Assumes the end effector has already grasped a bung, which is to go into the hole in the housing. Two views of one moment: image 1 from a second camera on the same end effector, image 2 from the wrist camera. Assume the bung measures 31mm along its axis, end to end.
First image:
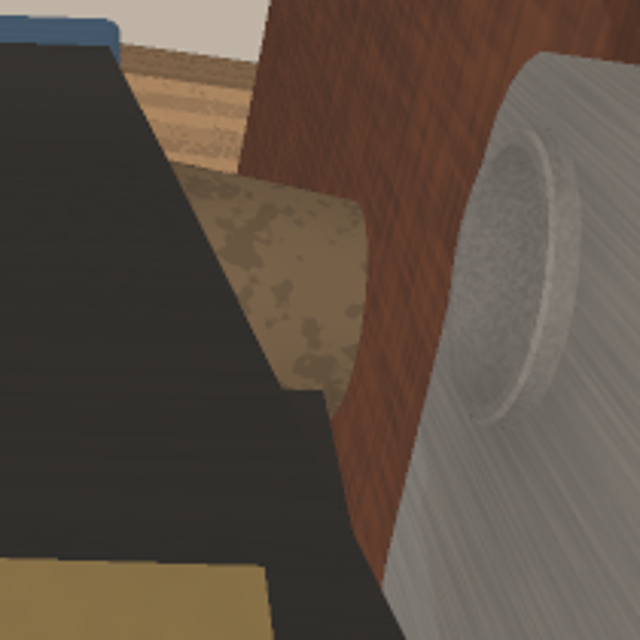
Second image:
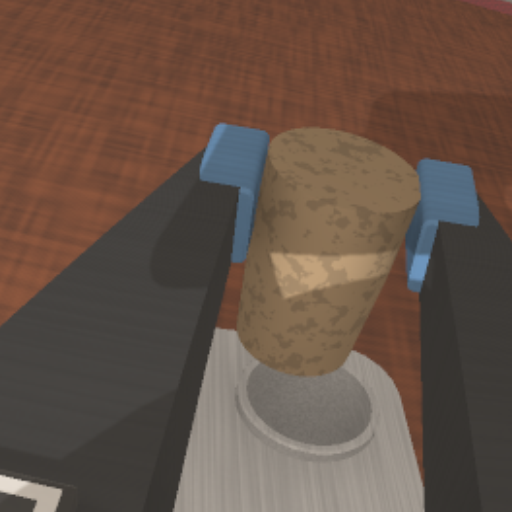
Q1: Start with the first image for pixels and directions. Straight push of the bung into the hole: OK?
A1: No. Shift the bung 4.6 mm toward the top of the picture and 3.2 mm to the near side. Then push it straight in.
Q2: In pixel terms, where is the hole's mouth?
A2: [493, 274]
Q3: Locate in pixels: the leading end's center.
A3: [338, 309]
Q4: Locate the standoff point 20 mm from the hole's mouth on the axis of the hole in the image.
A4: [254, 242]
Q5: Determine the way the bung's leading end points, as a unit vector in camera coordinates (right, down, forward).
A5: [0.99, 0.13, 0.06]
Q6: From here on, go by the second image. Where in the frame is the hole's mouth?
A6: [309, 397]
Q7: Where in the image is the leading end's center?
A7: [293, 335]
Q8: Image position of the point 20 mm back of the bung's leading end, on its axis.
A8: [325, 233]
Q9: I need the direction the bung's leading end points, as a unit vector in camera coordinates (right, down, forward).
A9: [-0.29, 0.84, 0.46]
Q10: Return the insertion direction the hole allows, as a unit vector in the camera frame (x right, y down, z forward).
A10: [-0.29, 0.84, 0.46]
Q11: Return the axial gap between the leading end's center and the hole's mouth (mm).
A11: 11.7
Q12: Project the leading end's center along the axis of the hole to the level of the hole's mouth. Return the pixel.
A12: [277, 387]
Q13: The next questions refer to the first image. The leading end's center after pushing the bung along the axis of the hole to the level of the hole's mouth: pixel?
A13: [474, 328]
